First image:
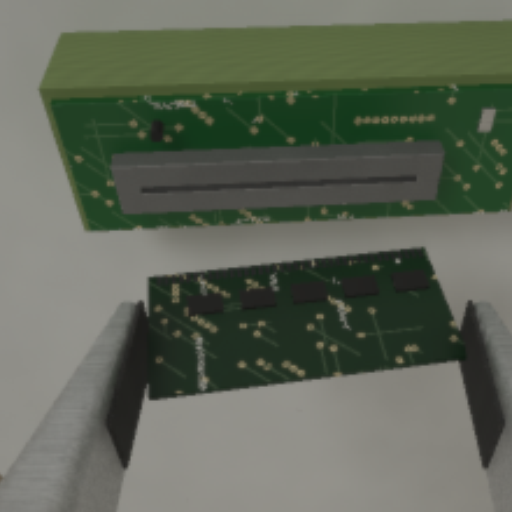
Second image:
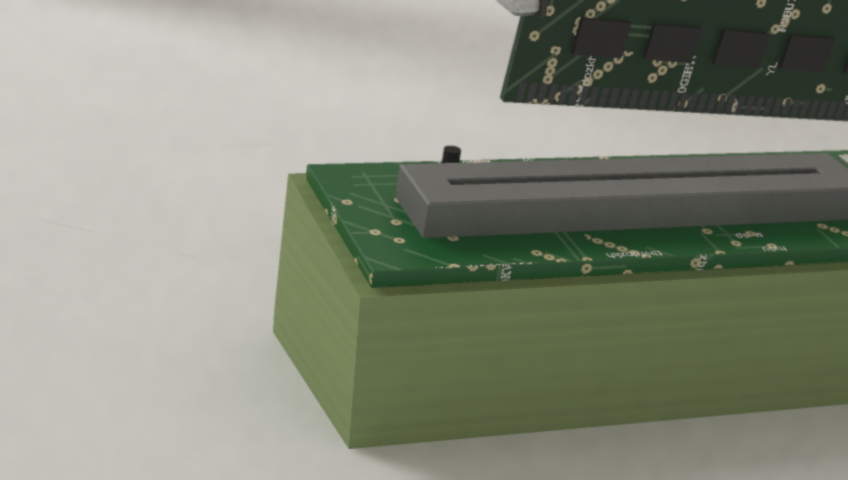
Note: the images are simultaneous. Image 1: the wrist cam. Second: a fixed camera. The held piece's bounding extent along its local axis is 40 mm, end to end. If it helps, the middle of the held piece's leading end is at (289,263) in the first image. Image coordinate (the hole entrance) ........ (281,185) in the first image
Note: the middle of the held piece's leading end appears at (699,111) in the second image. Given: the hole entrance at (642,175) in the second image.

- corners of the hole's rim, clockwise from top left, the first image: (146,187), (412,176), (411,182), (147,194)
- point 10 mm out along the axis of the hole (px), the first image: (283,206)
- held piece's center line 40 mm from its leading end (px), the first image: (313,377)
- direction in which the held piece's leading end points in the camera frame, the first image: [-0.16, -0.76, 0.63]
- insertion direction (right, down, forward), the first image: [-0.09, -0.75, 0.66]
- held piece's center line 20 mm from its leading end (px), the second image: (732,8)
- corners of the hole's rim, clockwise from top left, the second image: (454,179), (811,168), (816,172), (458,184)
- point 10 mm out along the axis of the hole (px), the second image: (653,128)
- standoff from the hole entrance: 19.2 mm
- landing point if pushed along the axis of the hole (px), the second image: (677,206)
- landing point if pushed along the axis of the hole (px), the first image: (285,220)

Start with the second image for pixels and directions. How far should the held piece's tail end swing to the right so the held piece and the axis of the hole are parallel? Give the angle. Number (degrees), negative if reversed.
-5

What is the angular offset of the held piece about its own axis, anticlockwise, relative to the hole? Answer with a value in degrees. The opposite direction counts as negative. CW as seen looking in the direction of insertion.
0

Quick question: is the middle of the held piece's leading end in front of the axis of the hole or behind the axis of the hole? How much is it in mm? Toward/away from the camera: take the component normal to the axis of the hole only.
in front, 10.5 mm

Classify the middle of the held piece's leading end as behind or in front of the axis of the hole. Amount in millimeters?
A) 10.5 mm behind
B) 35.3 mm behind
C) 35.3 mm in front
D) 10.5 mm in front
D
